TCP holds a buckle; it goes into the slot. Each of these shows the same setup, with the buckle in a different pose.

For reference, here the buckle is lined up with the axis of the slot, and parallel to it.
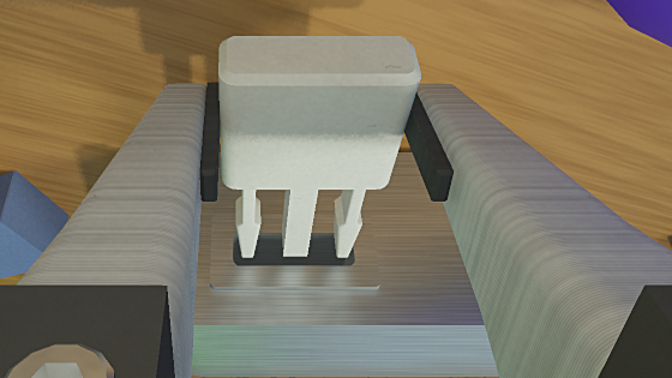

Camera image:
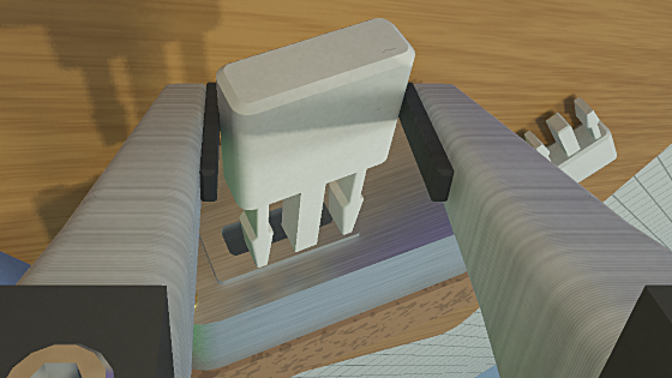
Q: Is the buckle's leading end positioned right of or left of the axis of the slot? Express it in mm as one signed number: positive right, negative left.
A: 4.2
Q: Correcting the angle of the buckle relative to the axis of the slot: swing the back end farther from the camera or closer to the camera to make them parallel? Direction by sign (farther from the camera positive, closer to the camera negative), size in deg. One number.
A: 1
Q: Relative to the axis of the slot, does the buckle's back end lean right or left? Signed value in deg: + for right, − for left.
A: -2
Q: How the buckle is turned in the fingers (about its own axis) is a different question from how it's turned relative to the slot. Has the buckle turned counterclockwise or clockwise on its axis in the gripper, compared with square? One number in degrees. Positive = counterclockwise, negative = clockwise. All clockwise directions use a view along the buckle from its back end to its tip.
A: 22
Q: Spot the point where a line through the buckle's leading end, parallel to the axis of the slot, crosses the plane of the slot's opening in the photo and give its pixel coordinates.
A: (295, 256)

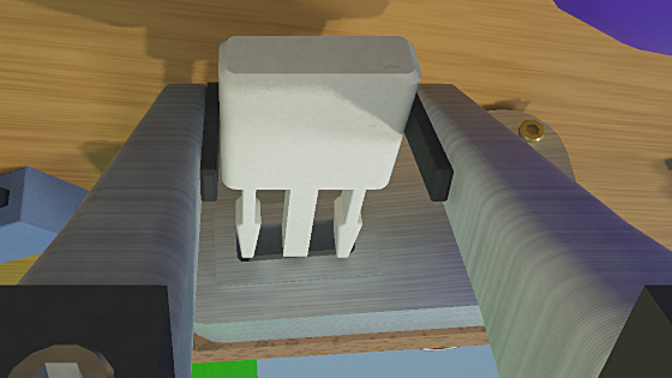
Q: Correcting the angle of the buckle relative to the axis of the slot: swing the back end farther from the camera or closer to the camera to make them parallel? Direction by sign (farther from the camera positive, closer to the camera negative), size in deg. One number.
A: -14
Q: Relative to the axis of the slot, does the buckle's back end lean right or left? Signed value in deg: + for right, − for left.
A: 9
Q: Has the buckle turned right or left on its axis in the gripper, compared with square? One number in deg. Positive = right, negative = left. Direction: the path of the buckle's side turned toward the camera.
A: 0
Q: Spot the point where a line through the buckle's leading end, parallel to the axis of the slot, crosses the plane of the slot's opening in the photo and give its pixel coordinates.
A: (295, 249)

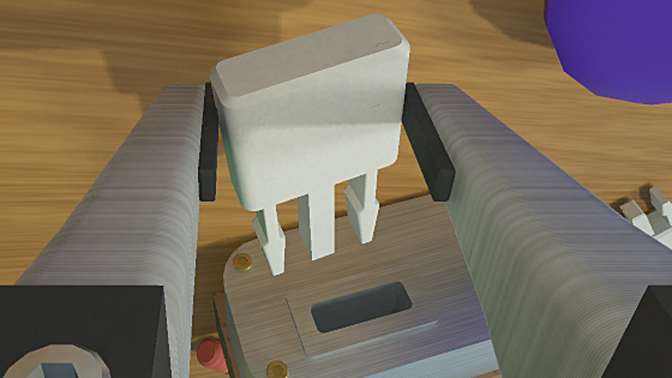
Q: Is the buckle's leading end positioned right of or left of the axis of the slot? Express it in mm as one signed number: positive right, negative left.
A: -10.7
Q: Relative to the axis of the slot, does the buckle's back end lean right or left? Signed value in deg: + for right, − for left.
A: -5
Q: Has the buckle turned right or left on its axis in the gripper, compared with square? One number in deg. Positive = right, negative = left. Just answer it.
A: 18
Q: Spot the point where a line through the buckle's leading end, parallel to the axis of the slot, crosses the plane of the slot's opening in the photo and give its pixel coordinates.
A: (306, 318)
